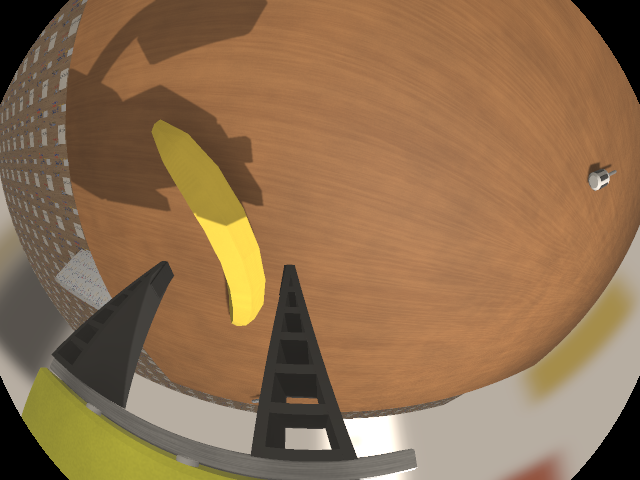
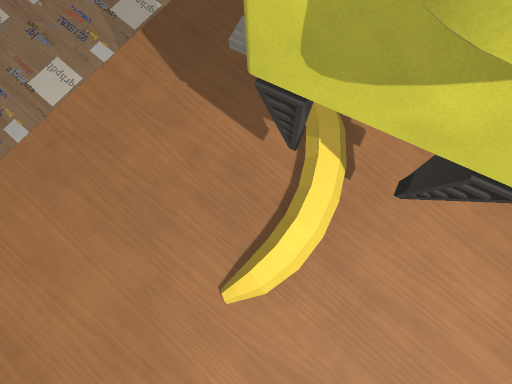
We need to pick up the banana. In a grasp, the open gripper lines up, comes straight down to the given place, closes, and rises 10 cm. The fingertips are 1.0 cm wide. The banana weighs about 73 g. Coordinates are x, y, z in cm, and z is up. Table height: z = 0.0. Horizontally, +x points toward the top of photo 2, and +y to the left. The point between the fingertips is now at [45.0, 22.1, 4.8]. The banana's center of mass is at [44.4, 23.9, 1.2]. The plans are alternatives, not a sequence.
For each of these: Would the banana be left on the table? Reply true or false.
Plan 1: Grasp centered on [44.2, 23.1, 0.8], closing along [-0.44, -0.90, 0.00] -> false
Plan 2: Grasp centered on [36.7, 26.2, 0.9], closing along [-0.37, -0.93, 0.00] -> true
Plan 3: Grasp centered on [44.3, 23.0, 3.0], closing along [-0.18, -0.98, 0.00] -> true
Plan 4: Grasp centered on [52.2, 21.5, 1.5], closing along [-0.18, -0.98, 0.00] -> true
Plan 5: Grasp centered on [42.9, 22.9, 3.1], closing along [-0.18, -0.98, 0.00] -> true
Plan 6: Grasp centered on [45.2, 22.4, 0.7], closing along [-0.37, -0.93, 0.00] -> false
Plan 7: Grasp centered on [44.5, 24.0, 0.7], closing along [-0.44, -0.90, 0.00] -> false
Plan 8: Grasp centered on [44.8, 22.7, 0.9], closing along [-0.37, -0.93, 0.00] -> false
